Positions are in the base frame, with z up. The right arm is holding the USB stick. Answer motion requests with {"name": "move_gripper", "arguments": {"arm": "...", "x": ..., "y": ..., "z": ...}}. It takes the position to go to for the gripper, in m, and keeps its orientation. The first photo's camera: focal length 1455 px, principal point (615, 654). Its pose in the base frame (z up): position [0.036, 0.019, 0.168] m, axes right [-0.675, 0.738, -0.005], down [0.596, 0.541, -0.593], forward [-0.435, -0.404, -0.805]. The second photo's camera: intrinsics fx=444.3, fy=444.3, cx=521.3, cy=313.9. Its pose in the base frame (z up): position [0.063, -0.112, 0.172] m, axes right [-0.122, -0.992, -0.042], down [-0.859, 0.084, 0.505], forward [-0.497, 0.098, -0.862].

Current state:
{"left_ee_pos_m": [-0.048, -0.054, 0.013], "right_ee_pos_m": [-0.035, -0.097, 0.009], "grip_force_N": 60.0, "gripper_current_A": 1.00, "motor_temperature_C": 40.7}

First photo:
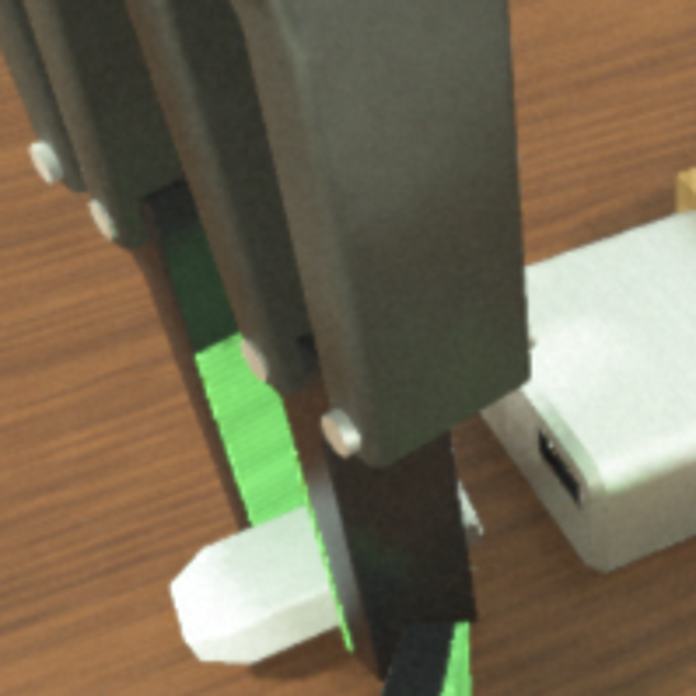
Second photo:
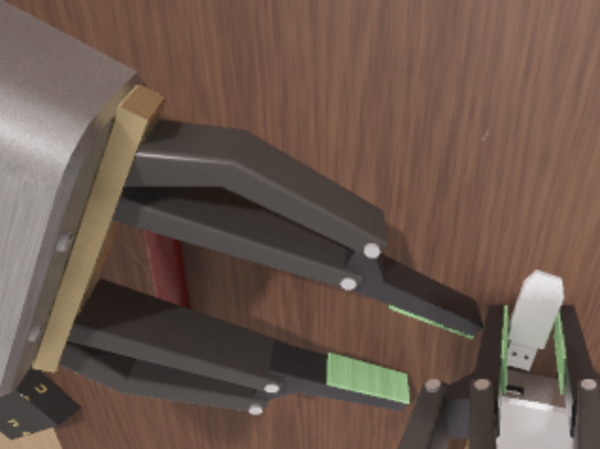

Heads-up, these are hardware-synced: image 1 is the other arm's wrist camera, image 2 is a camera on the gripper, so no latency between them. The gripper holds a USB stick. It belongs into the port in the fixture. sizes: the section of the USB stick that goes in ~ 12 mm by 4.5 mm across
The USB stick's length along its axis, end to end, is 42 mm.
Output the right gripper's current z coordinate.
0.009
